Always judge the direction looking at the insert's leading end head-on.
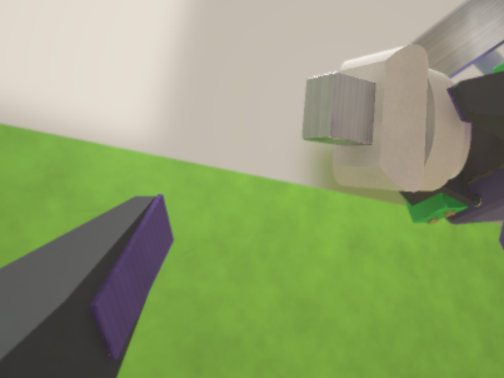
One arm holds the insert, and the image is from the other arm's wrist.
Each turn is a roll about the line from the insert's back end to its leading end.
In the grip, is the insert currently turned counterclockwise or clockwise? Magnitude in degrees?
Clockwise, 27°
